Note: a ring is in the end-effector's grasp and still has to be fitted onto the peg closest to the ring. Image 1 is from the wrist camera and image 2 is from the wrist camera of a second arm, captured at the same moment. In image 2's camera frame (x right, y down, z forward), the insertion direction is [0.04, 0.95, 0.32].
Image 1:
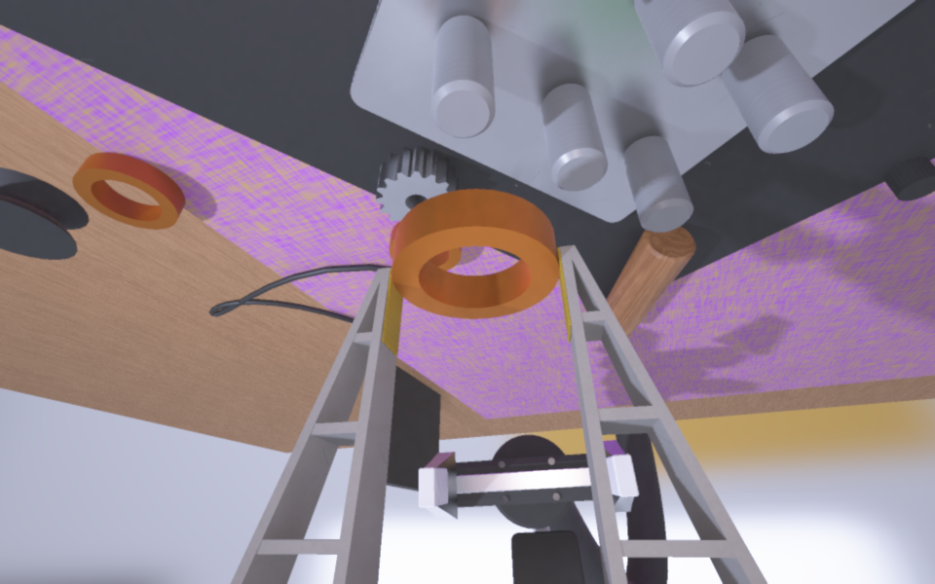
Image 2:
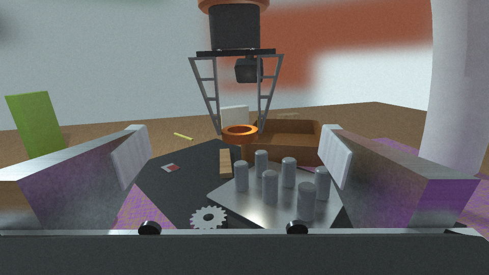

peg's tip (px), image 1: [463, 114]
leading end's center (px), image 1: [474, 246]
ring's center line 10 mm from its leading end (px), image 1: [475, 274]
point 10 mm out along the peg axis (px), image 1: [462, 135]
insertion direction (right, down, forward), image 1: [0.00, -0.85, 0.52]
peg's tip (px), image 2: [240, 162]
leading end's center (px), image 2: [240, 138]
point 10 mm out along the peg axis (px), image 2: [240, 156]
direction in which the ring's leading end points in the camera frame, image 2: [0.03, 0.95, 0.32]
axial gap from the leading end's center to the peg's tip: 41.0 mm
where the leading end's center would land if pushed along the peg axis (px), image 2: [241, 167]
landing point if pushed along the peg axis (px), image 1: [473, 151]

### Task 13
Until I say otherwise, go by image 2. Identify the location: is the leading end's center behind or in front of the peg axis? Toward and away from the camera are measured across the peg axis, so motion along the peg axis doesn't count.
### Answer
in front

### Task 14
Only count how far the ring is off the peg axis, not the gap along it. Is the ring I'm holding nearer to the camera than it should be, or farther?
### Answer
It's nearer than it should be.

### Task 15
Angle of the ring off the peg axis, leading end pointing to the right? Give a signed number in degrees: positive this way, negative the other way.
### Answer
0
